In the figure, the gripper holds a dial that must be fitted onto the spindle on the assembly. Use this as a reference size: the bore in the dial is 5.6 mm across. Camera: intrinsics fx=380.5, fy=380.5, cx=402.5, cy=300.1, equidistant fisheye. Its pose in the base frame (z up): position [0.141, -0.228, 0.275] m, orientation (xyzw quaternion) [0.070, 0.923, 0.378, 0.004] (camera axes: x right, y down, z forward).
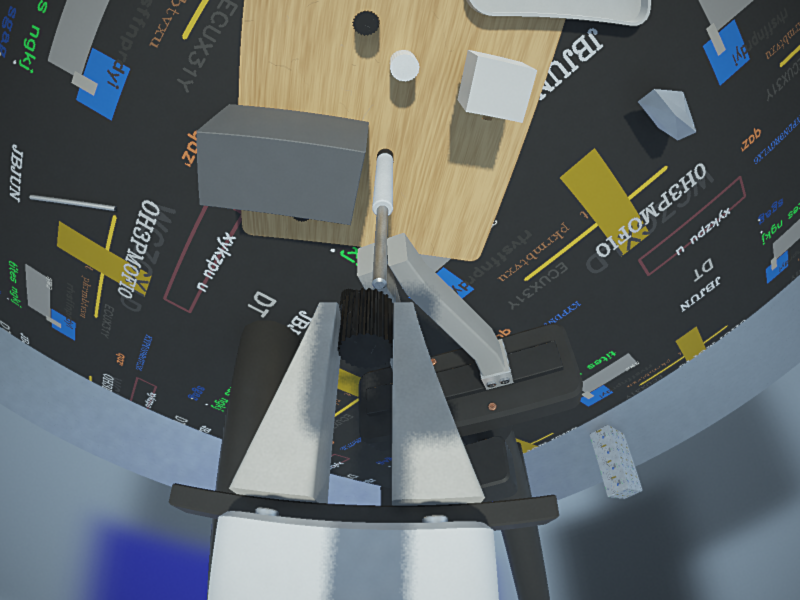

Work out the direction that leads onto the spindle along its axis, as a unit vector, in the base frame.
[-0.03, -0.01, -1.00]

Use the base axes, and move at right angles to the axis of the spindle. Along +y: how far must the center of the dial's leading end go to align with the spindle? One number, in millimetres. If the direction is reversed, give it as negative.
1.2

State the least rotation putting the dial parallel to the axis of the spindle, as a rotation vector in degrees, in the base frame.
[-1, 1, 0]

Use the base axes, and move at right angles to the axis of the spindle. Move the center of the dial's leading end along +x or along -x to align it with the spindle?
-x

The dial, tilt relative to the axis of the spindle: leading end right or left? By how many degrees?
left, 1°

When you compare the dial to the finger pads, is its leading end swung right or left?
left
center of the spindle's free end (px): (379, 285)
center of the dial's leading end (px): (367, 306)
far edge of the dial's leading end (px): (367, 323)
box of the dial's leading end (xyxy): [344, 289, 391, 323]
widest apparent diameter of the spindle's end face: 10 px
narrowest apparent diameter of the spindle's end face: 7 px
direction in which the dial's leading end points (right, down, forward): [-0.04, -0.70, 0.72]
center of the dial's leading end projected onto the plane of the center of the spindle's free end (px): (369, 283)
